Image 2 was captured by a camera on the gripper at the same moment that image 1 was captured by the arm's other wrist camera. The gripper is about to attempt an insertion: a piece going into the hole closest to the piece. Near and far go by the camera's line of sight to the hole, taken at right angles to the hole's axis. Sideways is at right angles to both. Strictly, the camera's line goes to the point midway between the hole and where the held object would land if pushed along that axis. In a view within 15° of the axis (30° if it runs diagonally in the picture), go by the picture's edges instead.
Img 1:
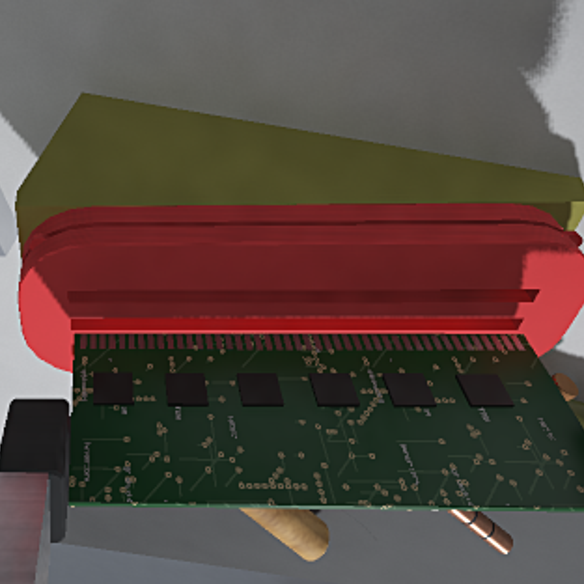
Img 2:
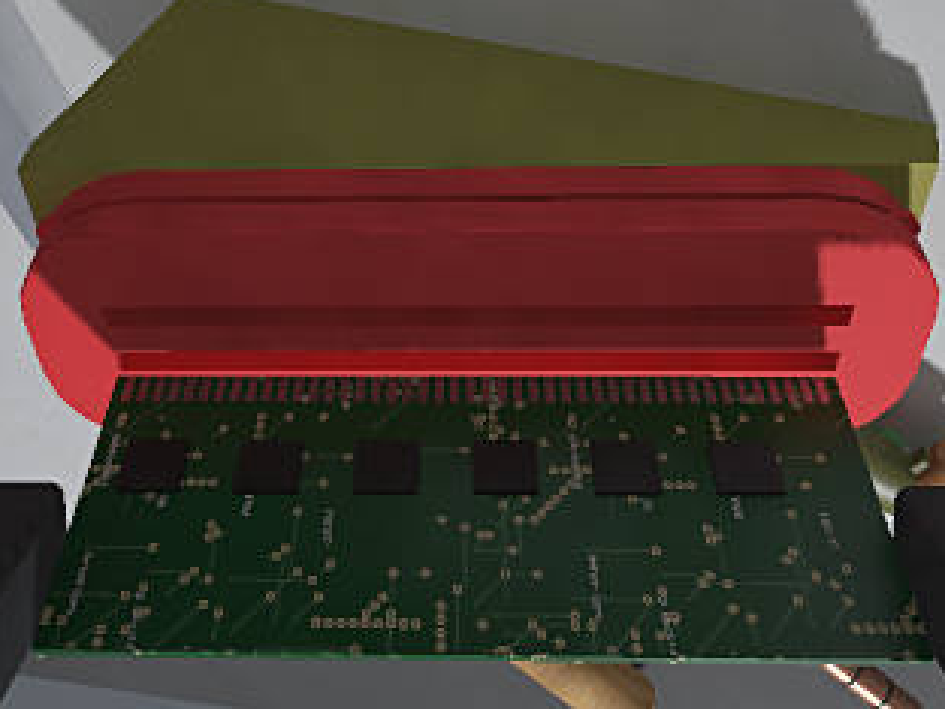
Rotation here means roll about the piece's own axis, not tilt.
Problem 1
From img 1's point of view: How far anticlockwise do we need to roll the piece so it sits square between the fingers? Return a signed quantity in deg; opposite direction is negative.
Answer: 0
